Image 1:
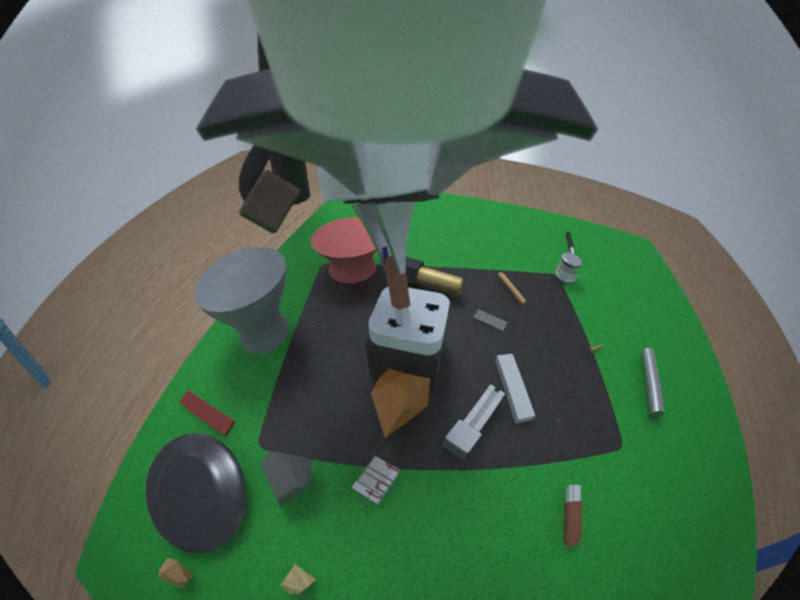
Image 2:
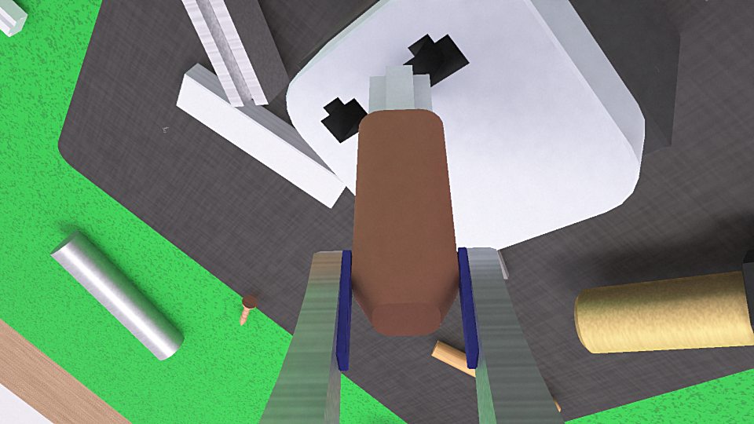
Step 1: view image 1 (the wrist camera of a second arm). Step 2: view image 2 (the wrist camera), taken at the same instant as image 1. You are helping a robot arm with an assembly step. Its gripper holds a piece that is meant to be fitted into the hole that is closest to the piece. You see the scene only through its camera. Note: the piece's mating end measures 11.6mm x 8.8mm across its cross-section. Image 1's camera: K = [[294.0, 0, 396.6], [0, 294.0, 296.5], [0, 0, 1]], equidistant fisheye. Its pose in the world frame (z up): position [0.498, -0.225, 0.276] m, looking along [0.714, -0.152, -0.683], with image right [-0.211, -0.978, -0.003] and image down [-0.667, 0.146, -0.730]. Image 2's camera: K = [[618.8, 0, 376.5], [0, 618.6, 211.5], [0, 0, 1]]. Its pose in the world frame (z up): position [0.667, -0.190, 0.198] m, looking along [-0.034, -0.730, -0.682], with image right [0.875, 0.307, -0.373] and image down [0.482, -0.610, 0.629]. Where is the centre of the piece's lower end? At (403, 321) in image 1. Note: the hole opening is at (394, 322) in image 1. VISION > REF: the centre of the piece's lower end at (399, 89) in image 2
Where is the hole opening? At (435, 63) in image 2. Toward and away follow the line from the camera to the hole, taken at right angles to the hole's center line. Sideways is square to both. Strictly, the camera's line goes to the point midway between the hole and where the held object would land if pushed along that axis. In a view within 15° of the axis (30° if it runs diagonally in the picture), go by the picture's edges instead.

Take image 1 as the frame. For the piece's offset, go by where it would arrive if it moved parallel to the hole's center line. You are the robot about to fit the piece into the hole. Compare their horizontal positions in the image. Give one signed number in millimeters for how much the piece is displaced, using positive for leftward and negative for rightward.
-7 mm

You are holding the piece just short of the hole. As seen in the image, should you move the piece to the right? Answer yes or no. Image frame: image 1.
No

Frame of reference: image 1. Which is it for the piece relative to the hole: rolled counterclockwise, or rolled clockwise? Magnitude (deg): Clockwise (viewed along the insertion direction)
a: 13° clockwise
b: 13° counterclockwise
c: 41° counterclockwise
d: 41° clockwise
d

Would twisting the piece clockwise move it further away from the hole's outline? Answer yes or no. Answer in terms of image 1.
Yes

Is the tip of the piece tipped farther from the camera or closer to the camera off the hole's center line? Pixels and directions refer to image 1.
closer

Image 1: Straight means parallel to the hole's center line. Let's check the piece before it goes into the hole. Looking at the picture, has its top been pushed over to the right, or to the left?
Left

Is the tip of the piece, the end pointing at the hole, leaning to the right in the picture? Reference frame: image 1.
Yes

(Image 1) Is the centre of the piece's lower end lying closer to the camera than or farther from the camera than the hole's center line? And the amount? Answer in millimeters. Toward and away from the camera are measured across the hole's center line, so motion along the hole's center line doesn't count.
2 mm closer
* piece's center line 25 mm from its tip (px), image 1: (399, 293)
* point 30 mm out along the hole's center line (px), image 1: (394, 295)
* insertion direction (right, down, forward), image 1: [0.00, 0.73, 0.68]
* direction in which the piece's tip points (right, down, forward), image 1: [0.16, 0.91, 0.39]
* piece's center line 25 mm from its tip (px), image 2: (402, 172)
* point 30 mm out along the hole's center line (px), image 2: (378, 150)
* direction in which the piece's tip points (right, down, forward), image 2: [0.01, -0.71, 0.71]
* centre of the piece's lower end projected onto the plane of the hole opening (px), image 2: (405, 80)
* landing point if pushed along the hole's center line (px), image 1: (403, 324)
